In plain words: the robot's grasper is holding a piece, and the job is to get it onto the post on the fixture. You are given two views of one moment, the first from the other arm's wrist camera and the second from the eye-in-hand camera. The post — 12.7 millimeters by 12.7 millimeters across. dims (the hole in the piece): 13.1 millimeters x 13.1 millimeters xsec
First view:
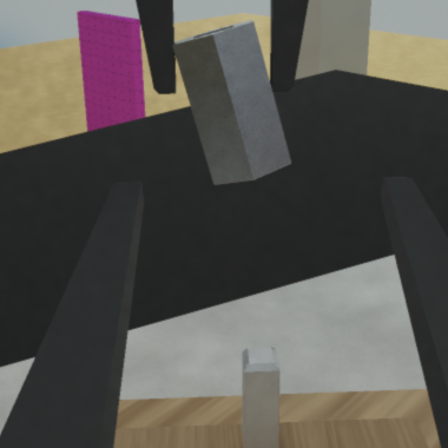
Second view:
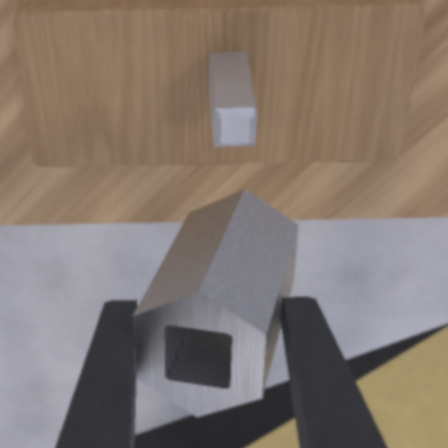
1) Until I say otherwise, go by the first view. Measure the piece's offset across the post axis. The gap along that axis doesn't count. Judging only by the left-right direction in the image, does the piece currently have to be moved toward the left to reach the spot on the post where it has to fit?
No
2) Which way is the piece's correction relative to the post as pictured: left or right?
Right
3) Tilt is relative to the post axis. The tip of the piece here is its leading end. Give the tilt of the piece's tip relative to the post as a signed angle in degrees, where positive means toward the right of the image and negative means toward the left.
+15°
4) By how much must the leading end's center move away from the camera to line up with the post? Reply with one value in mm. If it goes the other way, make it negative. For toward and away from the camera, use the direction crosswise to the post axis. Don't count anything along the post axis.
-5.5
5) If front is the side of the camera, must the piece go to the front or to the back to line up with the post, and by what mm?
To the front, 5.5 mm.
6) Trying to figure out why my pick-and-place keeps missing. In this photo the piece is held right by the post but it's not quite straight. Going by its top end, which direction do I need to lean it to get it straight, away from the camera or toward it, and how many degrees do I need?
Toward the camera, 5°
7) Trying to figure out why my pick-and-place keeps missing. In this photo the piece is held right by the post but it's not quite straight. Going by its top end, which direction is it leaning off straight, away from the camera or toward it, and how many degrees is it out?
Away from the camera, 5°
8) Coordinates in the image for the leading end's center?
(251, 168)
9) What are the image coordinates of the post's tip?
(260, 355)
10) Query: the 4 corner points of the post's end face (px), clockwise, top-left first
(245, 347), (274, 346), (277, 364), (246, 365)
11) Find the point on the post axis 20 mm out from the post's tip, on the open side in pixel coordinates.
(261, 306)
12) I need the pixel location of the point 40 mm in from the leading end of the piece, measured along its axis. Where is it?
(217, 48)
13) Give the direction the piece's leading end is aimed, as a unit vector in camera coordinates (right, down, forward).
[0.27, 0.93, 0.26]
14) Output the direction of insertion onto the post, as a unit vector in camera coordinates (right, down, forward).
[0.01, 0.93, 0.37]
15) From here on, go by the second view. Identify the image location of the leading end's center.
(242, 246)
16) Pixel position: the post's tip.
(235, 130)
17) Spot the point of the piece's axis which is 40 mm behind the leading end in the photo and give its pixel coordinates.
(204, 341)
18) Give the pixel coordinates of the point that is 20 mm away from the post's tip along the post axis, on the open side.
(239, 163)
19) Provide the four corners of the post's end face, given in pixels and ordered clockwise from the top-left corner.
(218, 114), (253, 114), (252, 145), (217, 146)
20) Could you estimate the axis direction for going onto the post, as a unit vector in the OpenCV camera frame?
[-0.01, -0.63, 0.77]
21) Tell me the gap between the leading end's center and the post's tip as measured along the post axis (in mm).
68.3 mm
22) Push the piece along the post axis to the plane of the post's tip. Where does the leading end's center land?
(226, 113)
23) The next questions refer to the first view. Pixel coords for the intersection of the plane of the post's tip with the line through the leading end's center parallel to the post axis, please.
(251, 346)
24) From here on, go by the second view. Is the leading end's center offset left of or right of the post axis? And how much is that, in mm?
left, 2.1 mm
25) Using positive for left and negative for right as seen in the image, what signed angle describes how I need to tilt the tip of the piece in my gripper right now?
14°
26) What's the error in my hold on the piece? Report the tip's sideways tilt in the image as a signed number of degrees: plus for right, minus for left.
14°
